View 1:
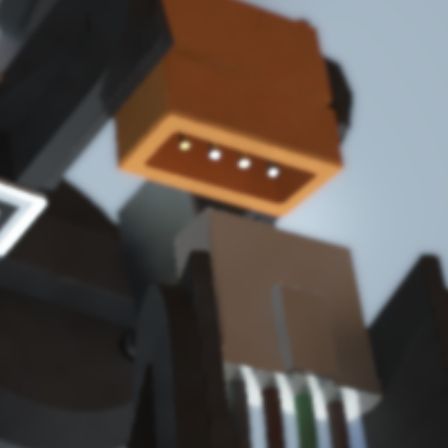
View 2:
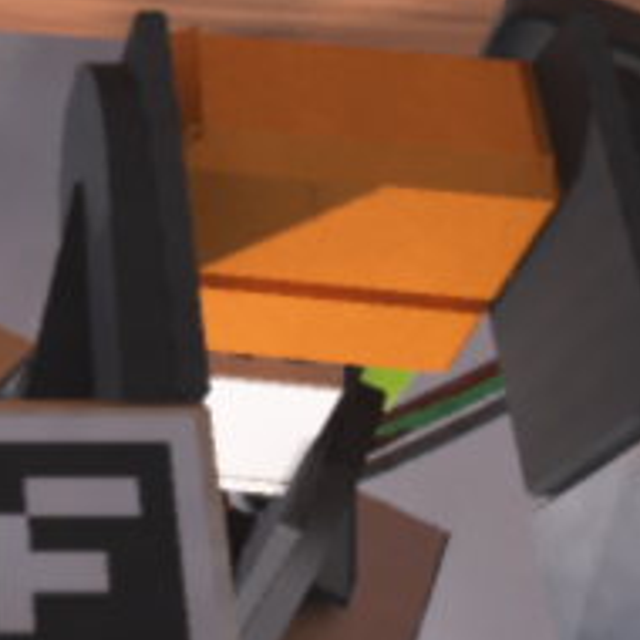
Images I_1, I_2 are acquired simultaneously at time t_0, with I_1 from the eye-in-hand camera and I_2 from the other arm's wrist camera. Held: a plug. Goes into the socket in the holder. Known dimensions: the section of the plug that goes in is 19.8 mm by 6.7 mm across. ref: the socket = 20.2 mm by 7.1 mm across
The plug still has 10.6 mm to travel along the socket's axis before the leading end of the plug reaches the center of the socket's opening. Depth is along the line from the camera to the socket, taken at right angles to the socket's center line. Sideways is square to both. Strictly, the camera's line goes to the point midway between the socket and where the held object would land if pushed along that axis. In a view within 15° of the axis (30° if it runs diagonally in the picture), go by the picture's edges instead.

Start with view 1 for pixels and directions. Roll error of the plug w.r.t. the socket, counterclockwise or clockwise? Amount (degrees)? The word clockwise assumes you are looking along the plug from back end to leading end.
0°

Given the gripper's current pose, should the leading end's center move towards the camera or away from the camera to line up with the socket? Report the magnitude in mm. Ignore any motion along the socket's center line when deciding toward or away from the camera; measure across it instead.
0 mm

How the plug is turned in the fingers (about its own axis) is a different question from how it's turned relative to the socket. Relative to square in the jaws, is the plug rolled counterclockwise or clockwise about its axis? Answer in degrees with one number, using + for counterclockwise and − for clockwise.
-22
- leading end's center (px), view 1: (263, 241)
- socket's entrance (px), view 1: (231, 169)
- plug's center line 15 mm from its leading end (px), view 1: (281, 361)
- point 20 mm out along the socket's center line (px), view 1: (251, 318)
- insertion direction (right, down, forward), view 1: [0.00, -0.88, 0.47]
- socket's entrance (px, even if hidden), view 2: (274, 293)
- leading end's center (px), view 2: (221, 343)
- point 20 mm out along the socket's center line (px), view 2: (219, 417)
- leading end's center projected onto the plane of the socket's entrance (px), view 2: (250, 272)
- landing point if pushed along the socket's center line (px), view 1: (251, 165)
